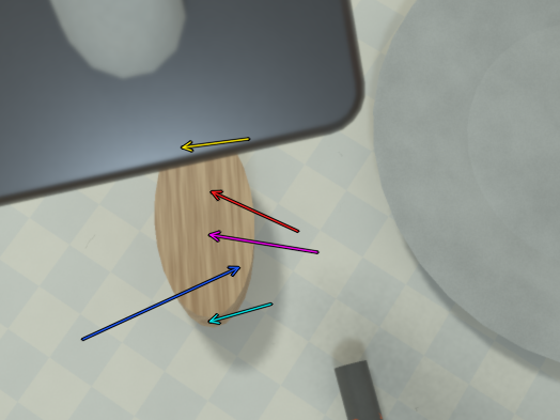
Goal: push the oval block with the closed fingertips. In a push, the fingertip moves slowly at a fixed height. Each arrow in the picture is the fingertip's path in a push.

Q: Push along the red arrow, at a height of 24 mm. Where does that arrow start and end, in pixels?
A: From (297, 231) to (212, 191)

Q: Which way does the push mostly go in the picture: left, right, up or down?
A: left

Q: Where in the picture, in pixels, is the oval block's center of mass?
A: (206, 227)

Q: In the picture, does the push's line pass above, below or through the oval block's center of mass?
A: Above it

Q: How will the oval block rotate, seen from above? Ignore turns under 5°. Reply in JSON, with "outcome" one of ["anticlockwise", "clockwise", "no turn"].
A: {"outcome": "anticlockwise"}
